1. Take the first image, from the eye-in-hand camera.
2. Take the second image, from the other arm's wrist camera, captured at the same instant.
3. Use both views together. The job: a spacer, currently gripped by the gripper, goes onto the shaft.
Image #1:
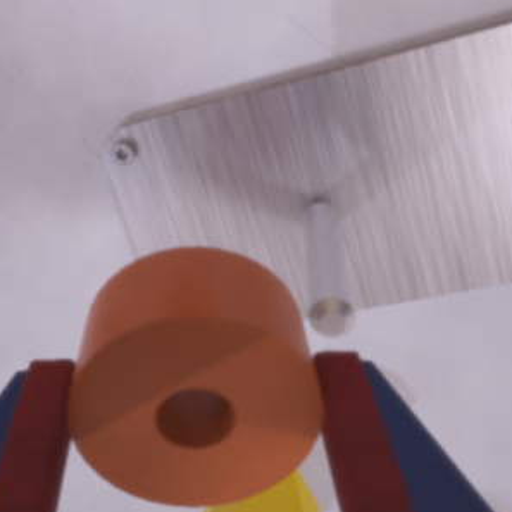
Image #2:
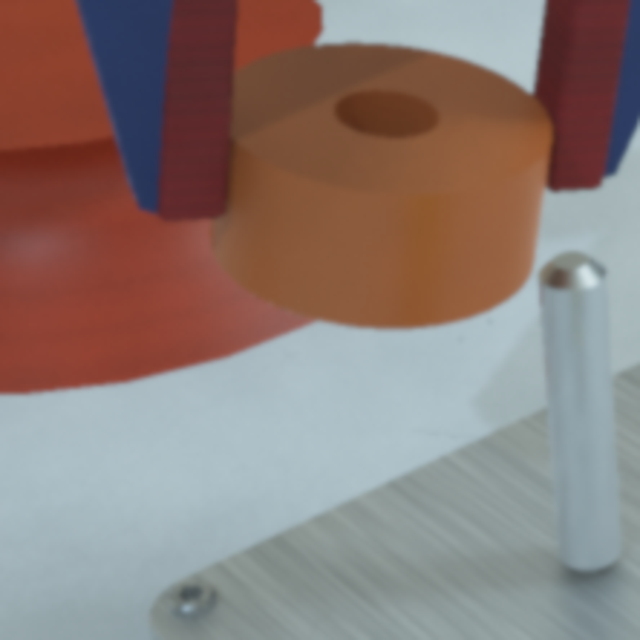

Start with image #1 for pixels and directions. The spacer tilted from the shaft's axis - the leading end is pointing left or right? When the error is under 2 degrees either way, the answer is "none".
left

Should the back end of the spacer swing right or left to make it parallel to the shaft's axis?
left

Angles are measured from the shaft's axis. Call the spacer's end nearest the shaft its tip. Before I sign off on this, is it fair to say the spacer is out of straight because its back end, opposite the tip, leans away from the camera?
Yes
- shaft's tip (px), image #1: (332, 324)
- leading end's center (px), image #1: (193, 337)
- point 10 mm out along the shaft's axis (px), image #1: (337, 366)
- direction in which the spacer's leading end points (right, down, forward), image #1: [-0.01, -0.38, 0.93]
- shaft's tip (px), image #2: (571, 260)
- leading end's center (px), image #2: (374, 244)
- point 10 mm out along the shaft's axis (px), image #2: (565, 176)
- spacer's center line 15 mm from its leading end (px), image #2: (387, 113)
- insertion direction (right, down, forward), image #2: [0.02, 0.89, 0.45]
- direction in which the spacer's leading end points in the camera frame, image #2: [-0.16, 0.87, 0.46]
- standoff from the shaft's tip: 6.8 mm
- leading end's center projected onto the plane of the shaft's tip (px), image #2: (381, 302)
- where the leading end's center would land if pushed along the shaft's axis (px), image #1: (200, 311)
